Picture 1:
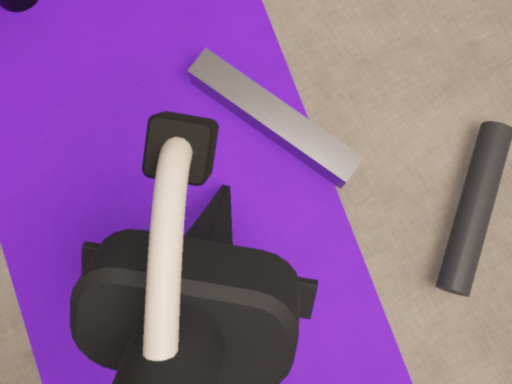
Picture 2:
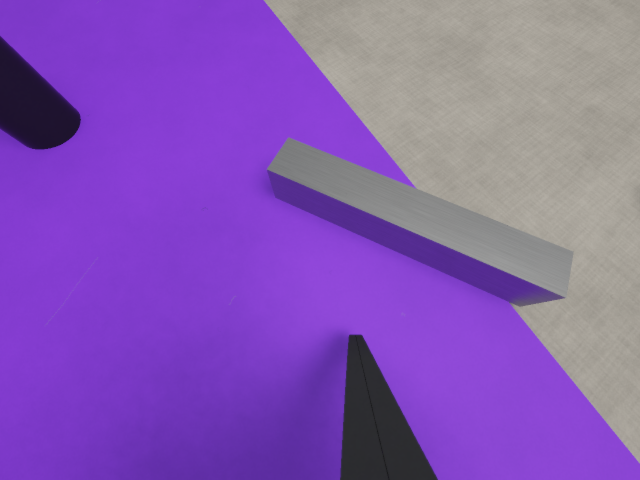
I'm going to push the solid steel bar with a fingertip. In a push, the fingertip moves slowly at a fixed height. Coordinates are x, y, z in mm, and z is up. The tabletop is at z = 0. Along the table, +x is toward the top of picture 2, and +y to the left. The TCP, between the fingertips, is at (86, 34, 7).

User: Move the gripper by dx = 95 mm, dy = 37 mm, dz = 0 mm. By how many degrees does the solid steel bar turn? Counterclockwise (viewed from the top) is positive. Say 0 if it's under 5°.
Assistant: -12
